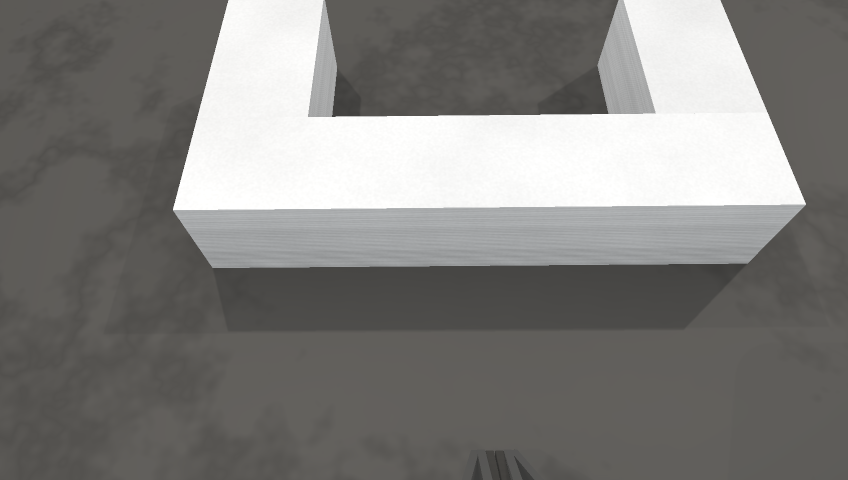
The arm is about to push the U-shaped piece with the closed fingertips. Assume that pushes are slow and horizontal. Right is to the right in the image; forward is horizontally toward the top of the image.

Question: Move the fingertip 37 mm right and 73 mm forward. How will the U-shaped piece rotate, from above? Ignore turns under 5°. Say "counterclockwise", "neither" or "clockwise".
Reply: counterclockwise
